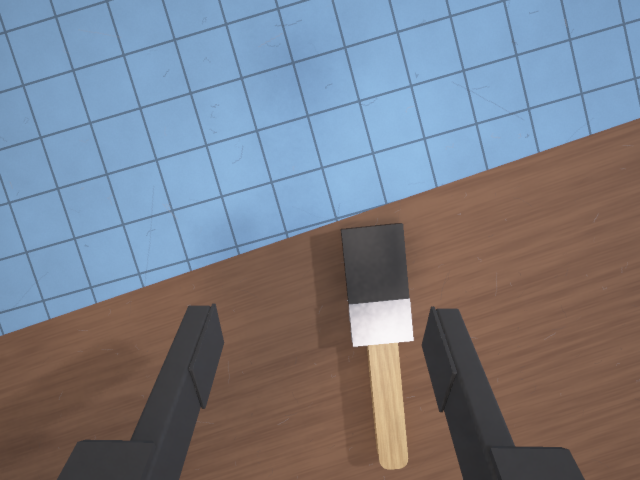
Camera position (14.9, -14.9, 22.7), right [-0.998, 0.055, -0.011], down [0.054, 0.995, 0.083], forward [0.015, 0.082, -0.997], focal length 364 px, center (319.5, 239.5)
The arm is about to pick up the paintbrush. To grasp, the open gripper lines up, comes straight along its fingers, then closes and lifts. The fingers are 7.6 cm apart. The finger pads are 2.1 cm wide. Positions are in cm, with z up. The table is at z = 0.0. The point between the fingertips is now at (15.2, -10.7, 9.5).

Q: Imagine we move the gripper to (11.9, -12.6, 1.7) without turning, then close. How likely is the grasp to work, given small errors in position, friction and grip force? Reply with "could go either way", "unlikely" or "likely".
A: could go either way

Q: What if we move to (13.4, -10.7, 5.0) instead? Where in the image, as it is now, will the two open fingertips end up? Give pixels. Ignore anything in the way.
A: (282, 293) and (436, 294)

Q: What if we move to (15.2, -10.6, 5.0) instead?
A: (246, 297) and (400, 299)
